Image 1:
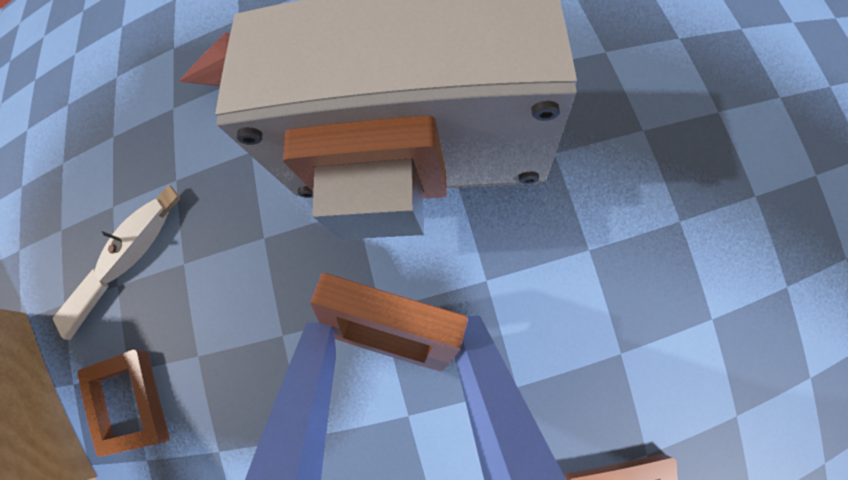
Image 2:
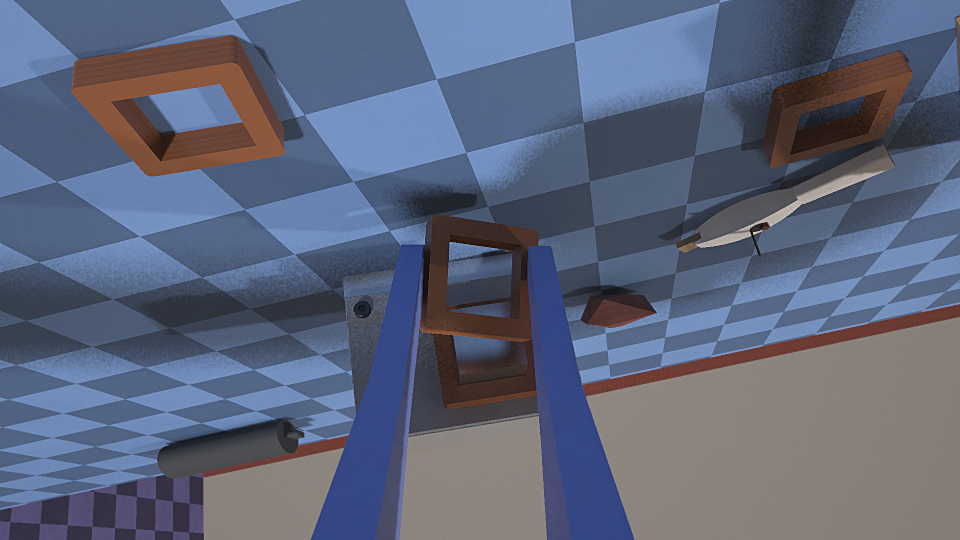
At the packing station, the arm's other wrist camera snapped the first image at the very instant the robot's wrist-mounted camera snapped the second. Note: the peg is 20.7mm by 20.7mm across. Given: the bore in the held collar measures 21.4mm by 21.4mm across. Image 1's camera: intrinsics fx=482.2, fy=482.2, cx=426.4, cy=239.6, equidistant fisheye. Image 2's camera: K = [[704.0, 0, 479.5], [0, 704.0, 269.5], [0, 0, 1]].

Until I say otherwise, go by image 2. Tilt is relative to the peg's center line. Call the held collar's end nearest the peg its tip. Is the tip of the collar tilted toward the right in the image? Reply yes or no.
no

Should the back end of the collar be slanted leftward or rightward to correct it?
It should be slanted leftward.

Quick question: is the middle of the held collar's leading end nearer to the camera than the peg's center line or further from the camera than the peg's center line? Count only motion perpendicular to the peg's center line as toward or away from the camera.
further

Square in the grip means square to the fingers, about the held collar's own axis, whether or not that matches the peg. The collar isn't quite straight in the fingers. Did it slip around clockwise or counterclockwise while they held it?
It slipped around clockwise, 2 degrees.

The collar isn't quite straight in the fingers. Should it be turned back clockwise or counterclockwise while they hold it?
It should be turned back counterclockwise, 2 degrees.

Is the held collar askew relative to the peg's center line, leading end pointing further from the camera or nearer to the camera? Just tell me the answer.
further

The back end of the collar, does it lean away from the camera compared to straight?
No

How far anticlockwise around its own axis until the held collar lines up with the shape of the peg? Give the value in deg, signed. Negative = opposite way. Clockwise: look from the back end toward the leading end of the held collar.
10

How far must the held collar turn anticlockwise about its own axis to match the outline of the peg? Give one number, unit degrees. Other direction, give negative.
10
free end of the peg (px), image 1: [372, 226]
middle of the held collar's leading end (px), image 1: [392, 314]
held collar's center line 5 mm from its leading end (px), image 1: [386, 334]
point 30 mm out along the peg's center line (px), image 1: [373, 364]
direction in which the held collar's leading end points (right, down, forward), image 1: [0.27, -0.87, 0.42]
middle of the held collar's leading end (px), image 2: [476, 281]
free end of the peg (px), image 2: [487, 336]
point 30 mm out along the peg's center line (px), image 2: [493, 299]
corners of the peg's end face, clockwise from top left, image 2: [449, 310], [515, 300], [527, 364], [459, 374]
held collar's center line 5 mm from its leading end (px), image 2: [482, 278]
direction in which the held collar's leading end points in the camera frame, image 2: [-0.34, 0.21, 0.92]
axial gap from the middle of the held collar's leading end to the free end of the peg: 19 mm
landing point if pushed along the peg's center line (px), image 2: [474, 305]
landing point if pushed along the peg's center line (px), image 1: [391, 237]

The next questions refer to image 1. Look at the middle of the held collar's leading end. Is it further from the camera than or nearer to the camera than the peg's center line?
further

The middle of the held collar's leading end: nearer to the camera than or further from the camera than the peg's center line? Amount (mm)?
10 mm further

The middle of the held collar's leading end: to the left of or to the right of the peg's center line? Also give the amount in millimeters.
4 mm right

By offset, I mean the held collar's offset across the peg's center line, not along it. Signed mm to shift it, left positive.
4 mm
